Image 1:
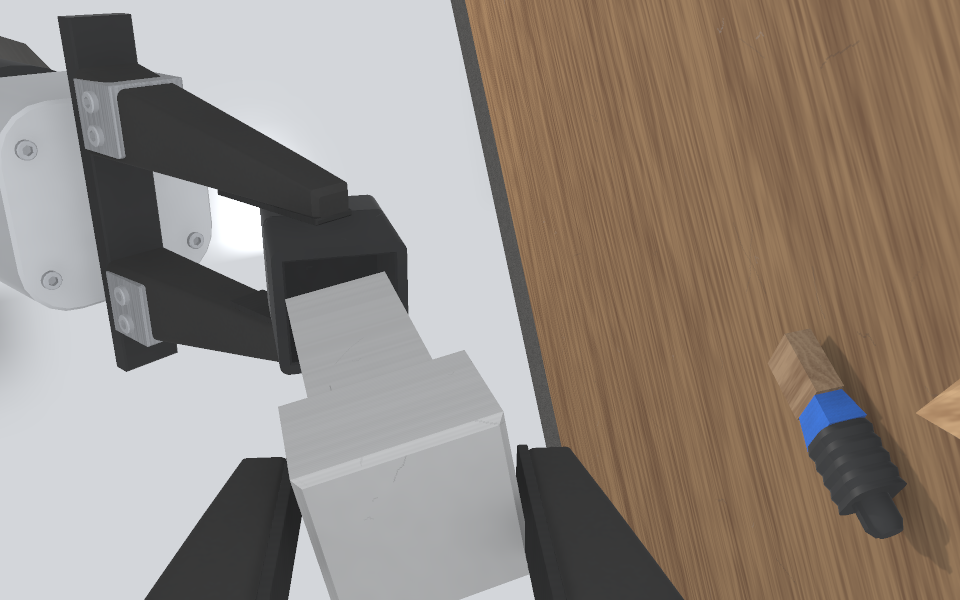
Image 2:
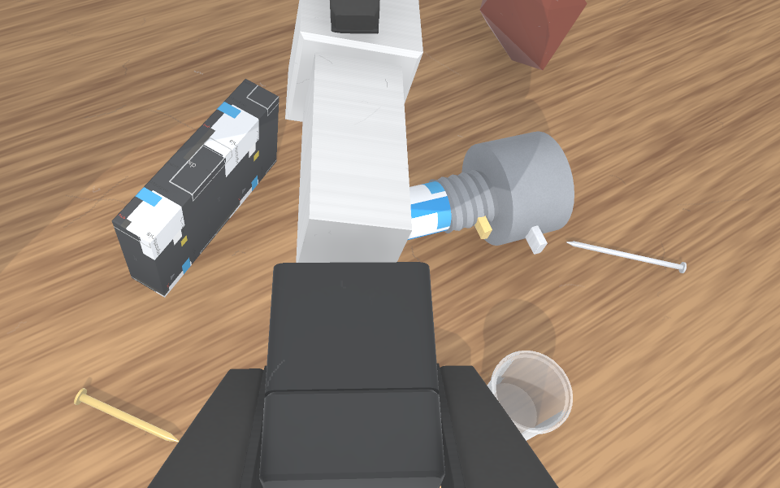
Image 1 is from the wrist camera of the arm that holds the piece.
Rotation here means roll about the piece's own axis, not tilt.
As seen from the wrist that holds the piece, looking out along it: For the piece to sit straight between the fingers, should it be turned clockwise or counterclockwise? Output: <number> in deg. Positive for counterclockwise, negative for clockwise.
-11.3
